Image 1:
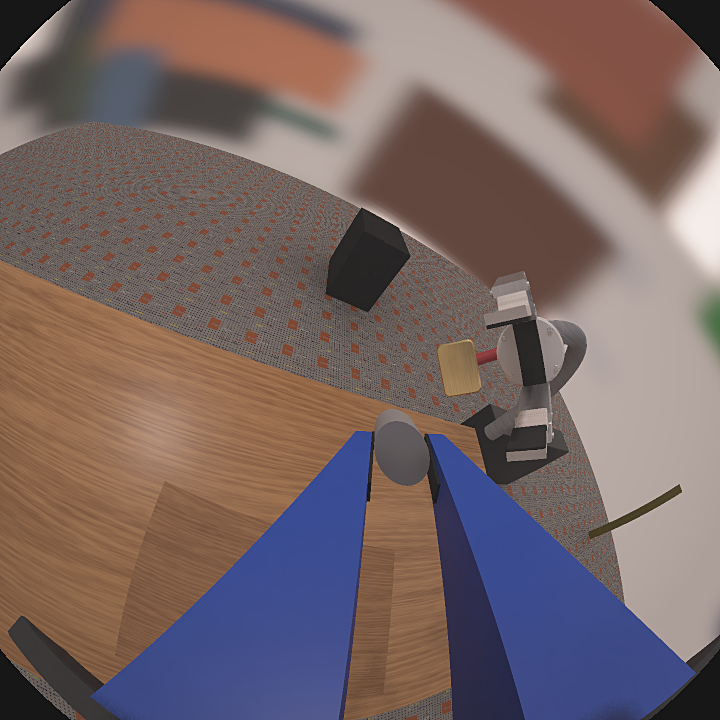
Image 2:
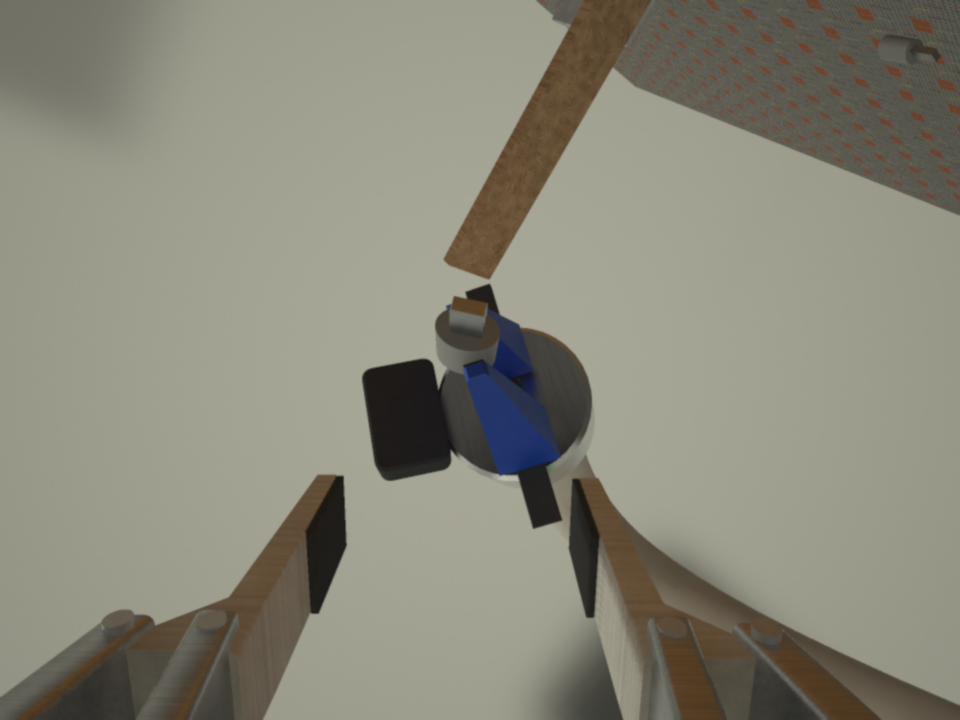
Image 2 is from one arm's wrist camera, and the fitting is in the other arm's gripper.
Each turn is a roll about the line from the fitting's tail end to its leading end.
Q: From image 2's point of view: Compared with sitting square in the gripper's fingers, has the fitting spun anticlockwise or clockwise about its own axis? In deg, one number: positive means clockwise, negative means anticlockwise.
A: 28
